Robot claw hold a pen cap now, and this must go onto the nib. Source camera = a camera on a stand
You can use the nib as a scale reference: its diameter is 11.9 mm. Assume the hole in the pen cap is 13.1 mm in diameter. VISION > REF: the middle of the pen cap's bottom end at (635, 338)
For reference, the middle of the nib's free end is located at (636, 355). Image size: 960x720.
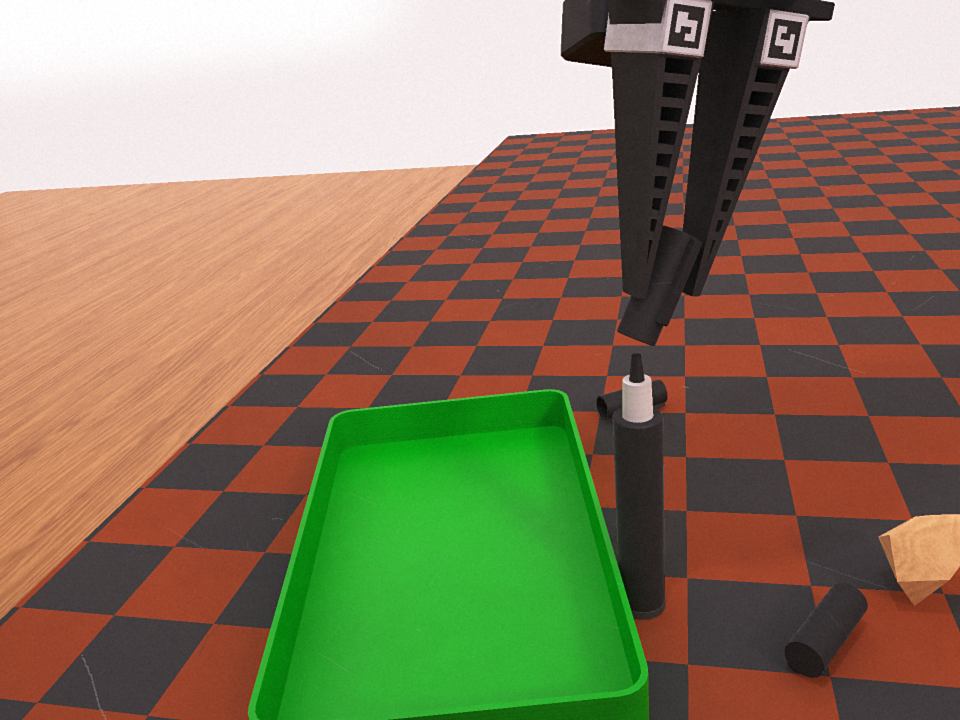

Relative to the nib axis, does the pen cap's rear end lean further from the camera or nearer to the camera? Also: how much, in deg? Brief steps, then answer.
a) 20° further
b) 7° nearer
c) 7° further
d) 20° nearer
If it were straight, the pen cap would be seen about 67° from end-on
It's seen about 87° from end-on
Its rear end leans 87 - 67 = 20° further from the camera, so its leading end points nearer to the camera
=> a
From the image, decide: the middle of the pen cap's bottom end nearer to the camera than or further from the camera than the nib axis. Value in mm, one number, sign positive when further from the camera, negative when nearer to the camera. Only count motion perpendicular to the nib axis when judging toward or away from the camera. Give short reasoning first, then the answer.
Leading end at (635, 338), nib at (636, 355)
Gap along the axis ≈ 6.7 mm
Pushed straight on, it lands at (635, 355)
Its miss has a component of 0.2 px further from the camera
Scale that way ≈ 1.09 px/mm
Offset = 0.2 / 1.09 = 0.2 mm
=> +0.2
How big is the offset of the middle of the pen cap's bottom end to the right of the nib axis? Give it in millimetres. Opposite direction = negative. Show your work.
Leading end at (635, 338), nib at (636, 355)
Gap along the axis ≈ 6.7 mm
Pushed straight on, it lands at (635, 355)
Its miss has a component of 0.4 px to the left
Scale that way ≈ 2.69 px/mm
Offset = 0.4 / 2.69 = 0.1 mm
=> -0.1
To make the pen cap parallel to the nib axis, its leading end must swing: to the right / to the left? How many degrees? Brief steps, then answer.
Leading end at (635, 338)
30 mm back along its center line: (666, 263)
If it were straight, that would be at (633, 262)
The difference has a component of 33.6 px to the right
At about 2.8 px/mm, that's 33.6 / 2.8 = 12.0 mm
Its rear end leans asin(12.0 / 30) = 24° that way, so its leading end points to the left
=> Right, 24°
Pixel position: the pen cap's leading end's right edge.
(654, 346)
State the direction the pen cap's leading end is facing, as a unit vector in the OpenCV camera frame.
[-0.36, 0.92, 0.14]
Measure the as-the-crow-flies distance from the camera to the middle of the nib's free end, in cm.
31.6 cm
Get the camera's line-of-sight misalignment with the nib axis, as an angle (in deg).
66°
